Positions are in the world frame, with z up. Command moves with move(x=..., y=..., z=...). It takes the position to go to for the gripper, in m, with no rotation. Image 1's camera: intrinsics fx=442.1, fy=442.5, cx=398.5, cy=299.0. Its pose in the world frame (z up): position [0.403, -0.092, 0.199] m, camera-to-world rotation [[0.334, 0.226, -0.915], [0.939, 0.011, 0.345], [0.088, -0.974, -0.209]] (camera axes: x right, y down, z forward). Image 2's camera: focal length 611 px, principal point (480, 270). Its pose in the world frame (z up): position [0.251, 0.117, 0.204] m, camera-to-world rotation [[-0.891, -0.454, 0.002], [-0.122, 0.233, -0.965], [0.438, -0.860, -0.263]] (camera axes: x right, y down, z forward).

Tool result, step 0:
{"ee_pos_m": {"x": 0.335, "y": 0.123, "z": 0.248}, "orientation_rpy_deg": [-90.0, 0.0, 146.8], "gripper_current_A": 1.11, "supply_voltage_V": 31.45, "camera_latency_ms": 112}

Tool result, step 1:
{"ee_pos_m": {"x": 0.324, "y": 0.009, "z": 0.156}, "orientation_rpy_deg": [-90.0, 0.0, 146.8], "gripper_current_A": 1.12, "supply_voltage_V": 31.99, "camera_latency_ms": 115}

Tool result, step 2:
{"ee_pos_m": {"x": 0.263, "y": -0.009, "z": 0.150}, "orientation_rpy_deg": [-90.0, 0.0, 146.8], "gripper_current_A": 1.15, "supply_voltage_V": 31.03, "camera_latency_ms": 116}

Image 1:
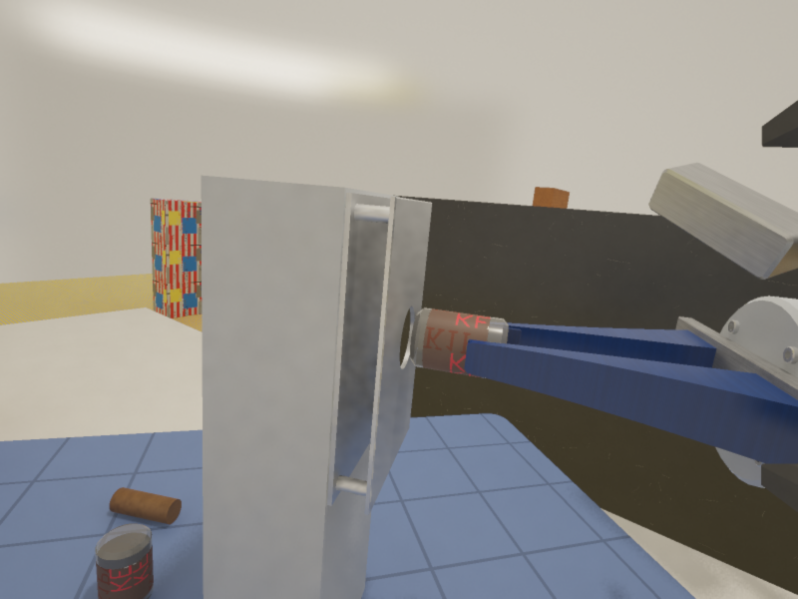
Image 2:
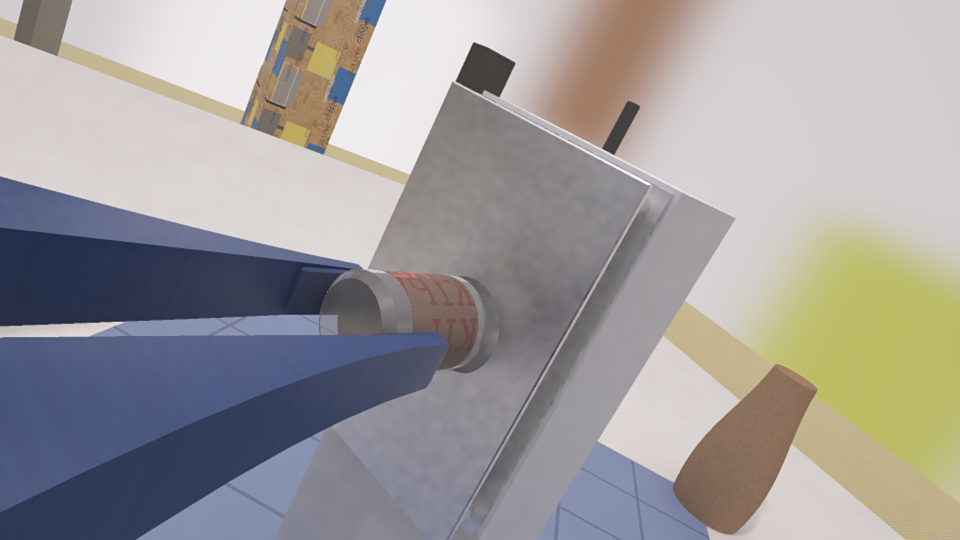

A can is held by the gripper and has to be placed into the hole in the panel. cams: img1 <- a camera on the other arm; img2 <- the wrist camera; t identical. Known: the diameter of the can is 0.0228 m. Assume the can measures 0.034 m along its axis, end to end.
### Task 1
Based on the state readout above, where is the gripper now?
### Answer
{"x": 0.263, "y": -0.009, "z": 0.150}

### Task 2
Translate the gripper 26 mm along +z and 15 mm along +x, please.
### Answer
move(x=0.278, y=-0.009, z=0.176)
